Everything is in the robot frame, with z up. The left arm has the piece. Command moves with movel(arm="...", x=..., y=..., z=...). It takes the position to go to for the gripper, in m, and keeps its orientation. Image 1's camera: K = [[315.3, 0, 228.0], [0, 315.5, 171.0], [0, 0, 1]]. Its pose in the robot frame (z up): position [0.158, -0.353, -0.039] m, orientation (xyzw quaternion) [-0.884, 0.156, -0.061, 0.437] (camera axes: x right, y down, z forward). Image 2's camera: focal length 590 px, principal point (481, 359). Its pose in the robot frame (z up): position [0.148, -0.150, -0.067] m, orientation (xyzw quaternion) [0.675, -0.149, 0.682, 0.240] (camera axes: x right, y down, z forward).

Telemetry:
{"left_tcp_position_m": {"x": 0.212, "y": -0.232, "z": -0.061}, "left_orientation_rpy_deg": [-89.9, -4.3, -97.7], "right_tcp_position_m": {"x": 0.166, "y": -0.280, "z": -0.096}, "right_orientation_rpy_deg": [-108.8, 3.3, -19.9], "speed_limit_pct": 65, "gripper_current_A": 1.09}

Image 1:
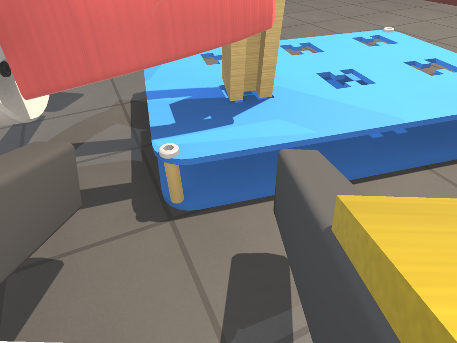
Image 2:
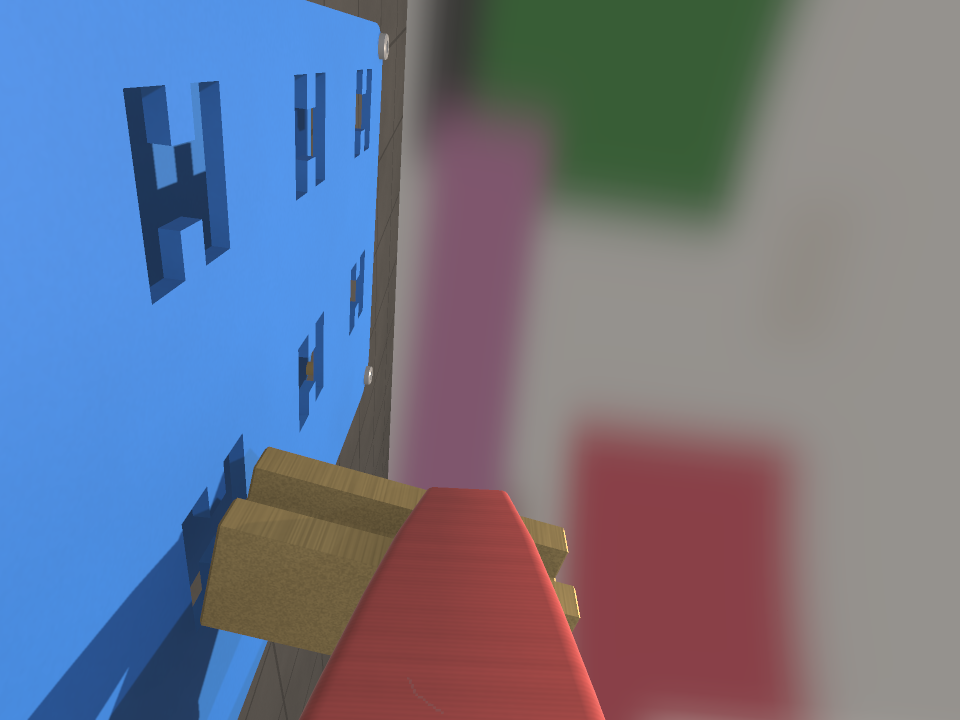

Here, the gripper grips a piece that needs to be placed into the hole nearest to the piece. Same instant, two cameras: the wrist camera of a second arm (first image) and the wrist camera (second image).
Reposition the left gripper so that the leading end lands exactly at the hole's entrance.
movel(arm="left", x=0.212, y=-0.232, z=-0.063)

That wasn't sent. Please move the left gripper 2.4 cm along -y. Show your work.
Now at {"x": 0.212, "y": -0.232, "z": -0.061}
Move by {"x": 0.000, "y": -0.024, "z": 0.000}
x: 0.212 + 0.000 = 0.212
y: -0.232 - 0.024 = -0.256
z: -0.061 + 0.000 = -0.061
So: movel(arm="left", x=0.212, y=-0.256, z=-0.061)
